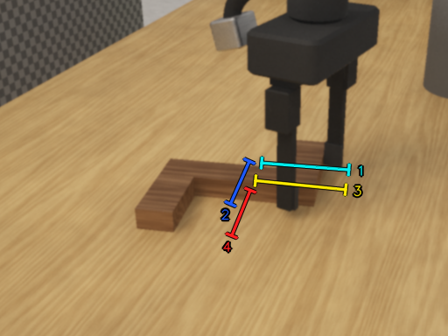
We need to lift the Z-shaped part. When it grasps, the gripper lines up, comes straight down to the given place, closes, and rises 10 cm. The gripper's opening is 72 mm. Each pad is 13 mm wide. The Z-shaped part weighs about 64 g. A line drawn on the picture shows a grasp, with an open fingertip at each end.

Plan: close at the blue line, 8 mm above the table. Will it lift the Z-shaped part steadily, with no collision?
Yes
